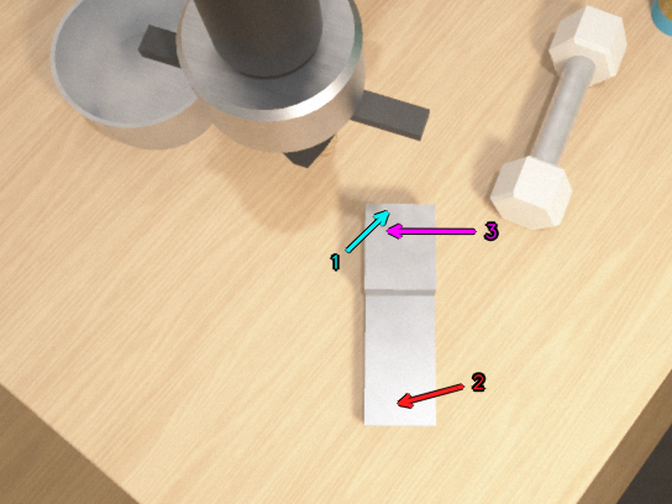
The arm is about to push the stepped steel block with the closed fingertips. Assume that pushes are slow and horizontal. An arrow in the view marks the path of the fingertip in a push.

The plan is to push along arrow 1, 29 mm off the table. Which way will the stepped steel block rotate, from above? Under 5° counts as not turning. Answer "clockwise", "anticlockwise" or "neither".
clockwise
